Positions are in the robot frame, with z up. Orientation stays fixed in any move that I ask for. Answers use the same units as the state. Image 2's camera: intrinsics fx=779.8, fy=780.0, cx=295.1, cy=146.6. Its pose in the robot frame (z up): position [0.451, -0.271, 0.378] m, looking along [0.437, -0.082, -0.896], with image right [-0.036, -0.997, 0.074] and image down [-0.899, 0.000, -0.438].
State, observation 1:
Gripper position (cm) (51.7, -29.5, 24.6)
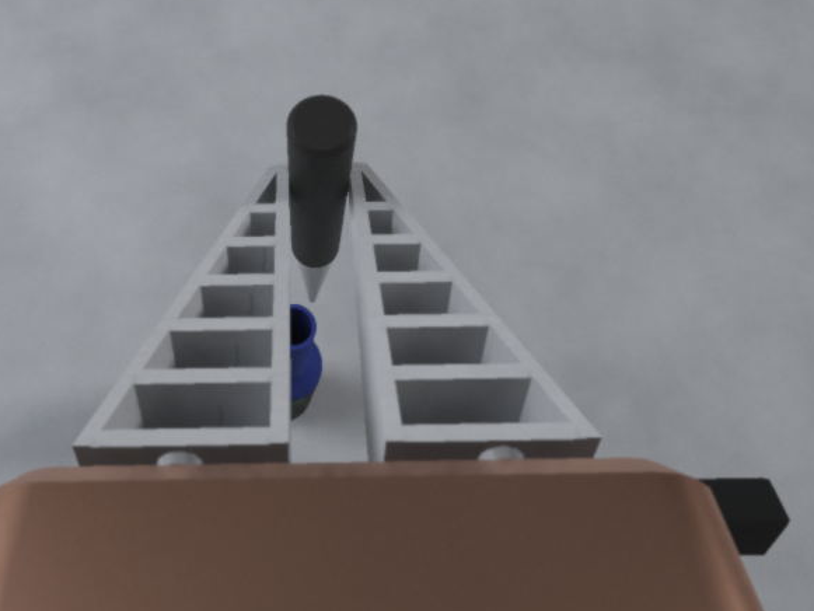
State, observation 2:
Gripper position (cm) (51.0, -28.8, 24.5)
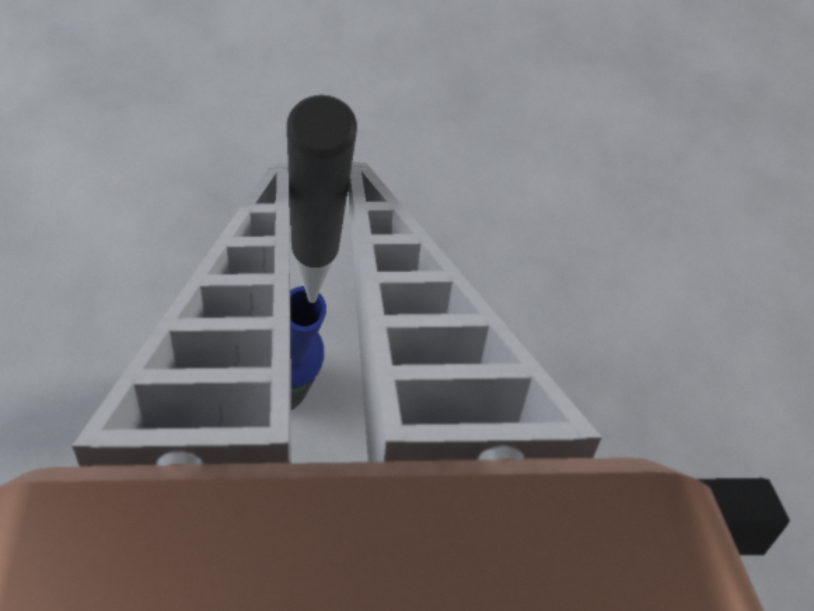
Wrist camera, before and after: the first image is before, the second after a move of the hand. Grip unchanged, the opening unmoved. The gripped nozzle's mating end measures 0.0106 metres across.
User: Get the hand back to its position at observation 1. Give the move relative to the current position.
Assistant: (0.7, -0.7, 0.1)
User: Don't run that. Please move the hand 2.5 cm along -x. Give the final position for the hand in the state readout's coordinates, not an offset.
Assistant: (48.5, -28.8, 24.5)
